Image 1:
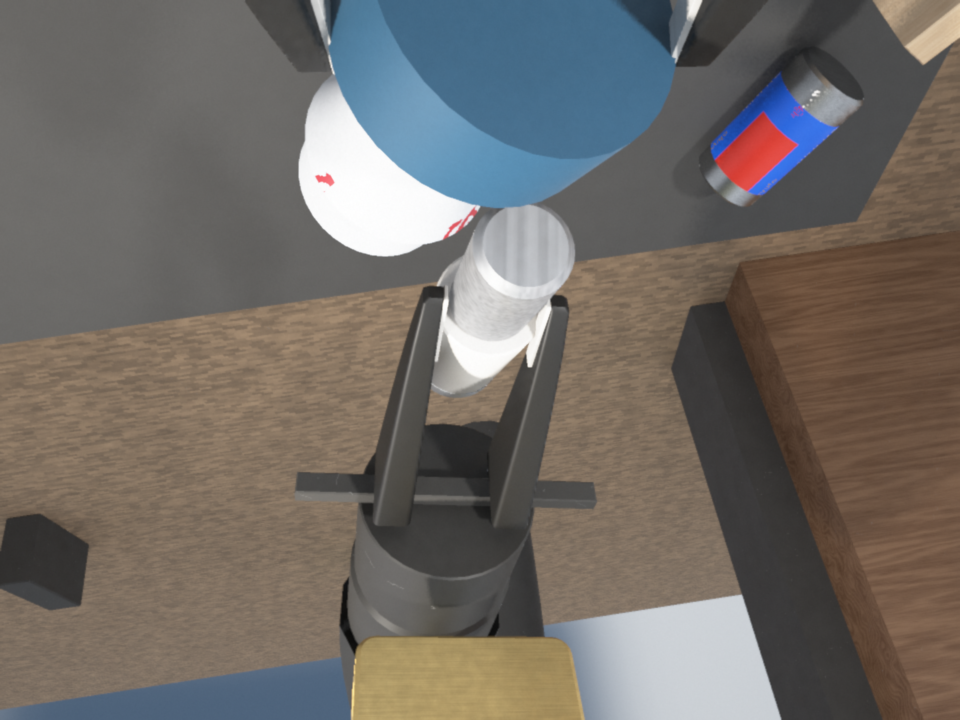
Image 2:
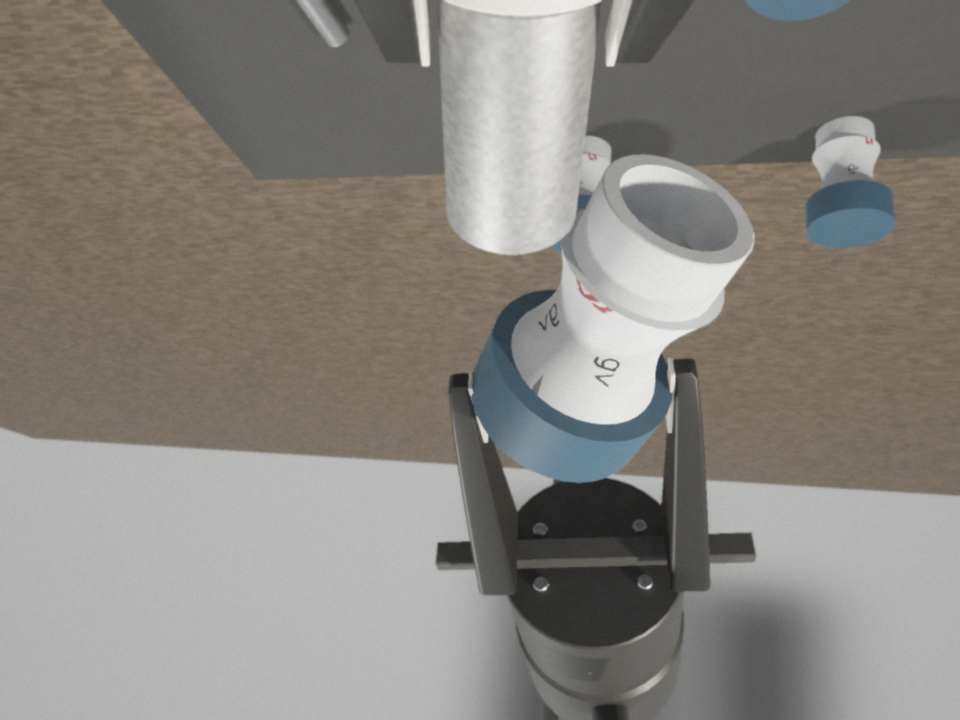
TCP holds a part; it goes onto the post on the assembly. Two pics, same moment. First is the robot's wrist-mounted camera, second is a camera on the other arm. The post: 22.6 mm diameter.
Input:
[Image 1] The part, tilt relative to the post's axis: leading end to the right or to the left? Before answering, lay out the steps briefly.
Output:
Leading end at (375, 181)
50 mm back along its center line: (485, 51)
If it were straight, that would be at (387, 27)
The difference has a component of 99.0 px to the right
At about 7.12 px/mm, that's 99.0 / 7.12 = 13.9 mm
Its rear end leans asin(13.9 / 50) = 16° that way, so its leading end points to the left
=> left
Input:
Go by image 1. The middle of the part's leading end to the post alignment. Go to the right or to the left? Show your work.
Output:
Leading end at (375, 181), post at (526, 245)
Gap along the axis ≈ 4.6 mm
Pushed straight on, it lands at (375, 191)
Its miss has a component of 160.5 px to the left
Scale that way ≈ 4.77 px/mm
Offset = 160.5 / 4.77 = 33.6 mm
=> right
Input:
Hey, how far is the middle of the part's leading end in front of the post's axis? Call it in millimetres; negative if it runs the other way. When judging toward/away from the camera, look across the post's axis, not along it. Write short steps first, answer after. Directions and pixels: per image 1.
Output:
Image 1: leading end at (375, 181), post at (526, 245)
Image 2: leading end at (679, 206), post at (510, 218)
Let g be the gap along the axis, d the offset away from image 1's camera, and s the offset to the right in image 1
s ≈ -33.7 mm
In image 1 it looks -5.5 mm out along the axis: 0.41 g + 0.88 d + 0.23 s = -5.5
In image 2 it looks -3.3 mm out along the axis: 0.77 g - 0.61 d + 0.2 s = -3.3
Solving: g = 4.7 mm, d = 0.3 mm
=> -0.3
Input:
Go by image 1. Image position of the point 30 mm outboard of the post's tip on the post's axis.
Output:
(564, 185)
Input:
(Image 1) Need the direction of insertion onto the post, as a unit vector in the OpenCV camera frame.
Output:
[-0.16, 0.21, 0.96]
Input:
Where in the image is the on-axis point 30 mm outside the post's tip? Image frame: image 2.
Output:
(506, 331)
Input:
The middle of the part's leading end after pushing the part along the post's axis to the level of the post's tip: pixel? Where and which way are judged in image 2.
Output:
(684, 186)
